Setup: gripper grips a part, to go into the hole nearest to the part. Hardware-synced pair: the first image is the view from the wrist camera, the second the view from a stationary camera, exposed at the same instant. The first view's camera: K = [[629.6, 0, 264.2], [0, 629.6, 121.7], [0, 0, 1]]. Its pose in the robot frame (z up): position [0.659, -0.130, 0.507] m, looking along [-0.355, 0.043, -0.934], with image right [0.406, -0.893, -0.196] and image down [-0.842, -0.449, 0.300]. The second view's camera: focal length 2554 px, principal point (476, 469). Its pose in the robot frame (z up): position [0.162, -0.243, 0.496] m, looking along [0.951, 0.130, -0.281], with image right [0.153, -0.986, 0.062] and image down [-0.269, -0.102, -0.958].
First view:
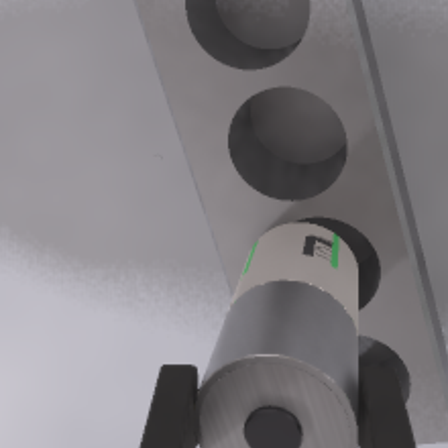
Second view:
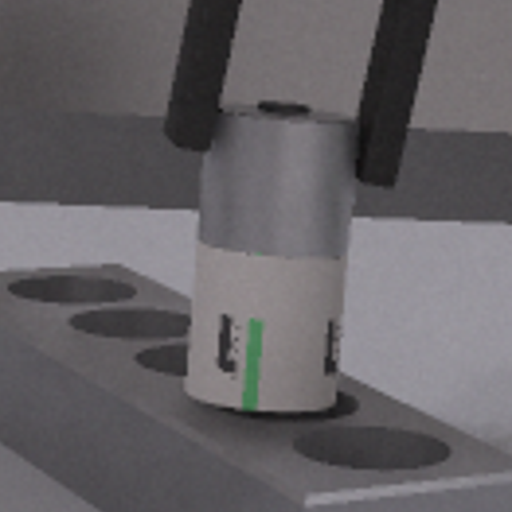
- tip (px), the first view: (301, 274)
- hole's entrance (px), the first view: (322, 269)
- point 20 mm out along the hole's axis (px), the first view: (311, 321)
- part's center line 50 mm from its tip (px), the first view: (273, 429)
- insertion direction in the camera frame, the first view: [0.20, -0.30, 0.93]
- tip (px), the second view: (260, 397)
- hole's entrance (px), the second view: (284, 401)
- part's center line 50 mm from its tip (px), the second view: (283, 111)
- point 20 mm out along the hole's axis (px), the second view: (289, 290)
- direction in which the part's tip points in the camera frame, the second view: [-0.10, 0.97, 0.21]
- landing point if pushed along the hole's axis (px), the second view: (260, 403)
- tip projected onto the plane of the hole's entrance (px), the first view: (302, 271)
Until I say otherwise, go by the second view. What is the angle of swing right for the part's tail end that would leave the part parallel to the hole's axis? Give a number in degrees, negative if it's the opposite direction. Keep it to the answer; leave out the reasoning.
-2
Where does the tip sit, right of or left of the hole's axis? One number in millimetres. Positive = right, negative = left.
-4.3
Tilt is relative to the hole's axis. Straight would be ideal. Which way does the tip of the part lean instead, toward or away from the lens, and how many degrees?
Toward the lens, 4°
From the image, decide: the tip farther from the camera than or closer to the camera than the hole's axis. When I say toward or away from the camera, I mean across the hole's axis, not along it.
closer
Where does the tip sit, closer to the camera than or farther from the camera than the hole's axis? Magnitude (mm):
closer, 2.1 mm
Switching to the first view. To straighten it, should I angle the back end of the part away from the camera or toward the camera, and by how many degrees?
Away from the camera, 4 degrees
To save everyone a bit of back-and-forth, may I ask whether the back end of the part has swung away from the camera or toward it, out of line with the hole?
Toward
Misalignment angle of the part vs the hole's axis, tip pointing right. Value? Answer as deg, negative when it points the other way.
-2
